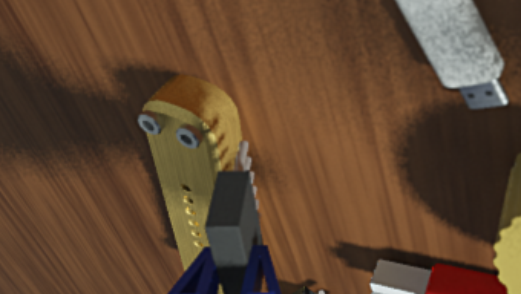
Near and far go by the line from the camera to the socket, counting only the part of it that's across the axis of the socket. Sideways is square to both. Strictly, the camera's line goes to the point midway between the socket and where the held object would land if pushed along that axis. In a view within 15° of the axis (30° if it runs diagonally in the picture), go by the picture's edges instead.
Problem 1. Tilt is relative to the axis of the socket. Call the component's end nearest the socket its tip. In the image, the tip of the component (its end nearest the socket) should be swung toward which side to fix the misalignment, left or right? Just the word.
right
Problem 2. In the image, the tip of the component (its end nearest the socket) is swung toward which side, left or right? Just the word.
left
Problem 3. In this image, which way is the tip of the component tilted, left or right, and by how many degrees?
Left, 20 degrees
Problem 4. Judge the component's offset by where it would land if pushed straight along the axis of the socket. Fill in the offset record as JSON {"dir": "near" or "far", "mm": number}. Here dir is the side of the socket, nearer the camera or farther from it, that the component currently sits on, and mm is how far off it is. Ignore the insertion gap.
{"dir": "near", "mm": 41}
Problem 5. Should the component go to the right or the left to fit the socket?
It should go to the left.
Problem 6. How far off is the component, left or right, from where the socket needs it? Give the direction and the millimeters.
7 mm right
